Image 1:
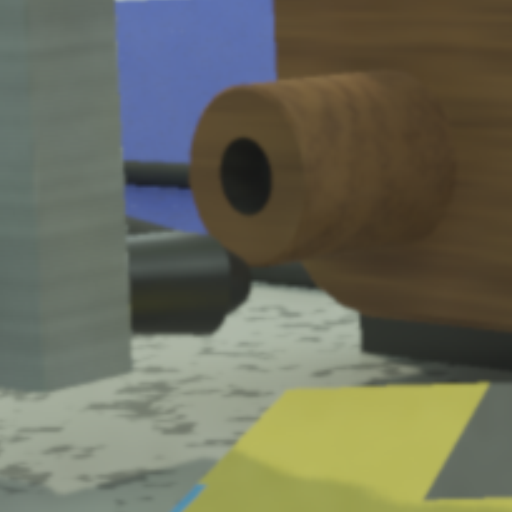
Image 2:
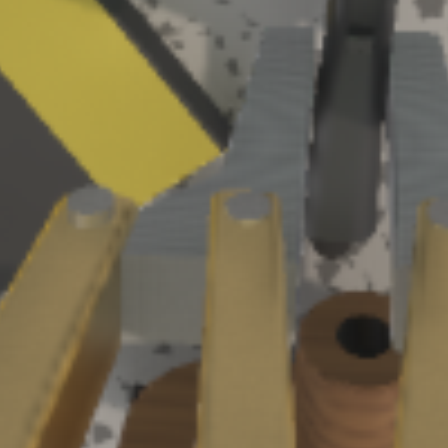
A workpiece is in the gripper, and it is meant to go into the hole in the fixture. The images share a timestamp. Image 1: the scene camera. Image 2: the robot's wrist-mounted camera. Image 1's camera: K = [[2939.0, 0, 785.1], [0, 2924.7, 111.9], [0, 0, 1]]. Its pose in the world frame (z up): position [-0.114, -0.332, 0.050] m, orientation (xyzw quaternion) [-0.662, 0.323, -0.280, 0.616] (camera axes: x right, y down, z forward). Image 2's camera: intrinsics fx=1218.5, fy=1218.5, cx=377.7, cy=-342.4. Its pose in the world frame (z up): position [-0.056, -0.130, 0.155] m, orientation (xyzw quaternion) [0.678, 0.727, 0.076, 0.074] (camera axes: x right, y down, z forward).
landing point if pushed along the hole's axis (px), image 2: (327, 285)
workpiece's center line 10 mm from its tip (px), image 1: (142, 285)
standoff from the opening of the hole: 6 mm
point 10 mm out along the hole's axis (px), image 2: (370, 267)

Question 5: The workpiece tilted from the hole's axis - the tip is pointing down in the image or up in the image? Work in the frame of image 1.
down

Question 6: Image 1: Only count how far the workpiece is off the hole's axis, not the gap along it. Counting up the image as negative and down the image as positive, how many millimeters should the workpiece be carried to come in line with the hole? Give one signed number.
-9 mm

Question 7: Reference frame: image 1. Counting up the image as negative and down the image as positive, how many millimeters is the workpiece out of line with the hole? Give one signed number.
+9 mm
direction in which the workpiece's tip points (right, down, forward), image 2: [-0.12, 0.95, 0.29]

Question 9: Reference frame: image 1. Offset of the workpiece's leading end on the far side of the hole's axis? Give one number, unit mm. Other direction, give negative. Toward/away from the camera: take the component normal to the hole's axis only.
-4
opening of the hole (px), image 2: (364, 336)
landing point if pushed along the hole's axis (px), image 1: (287, 273)
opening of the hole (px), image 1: (245, 176)
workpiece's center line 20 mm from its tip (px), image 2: (347, 119)
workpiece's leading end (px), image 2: (330, 246)
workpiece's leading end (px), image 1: (236, 281)
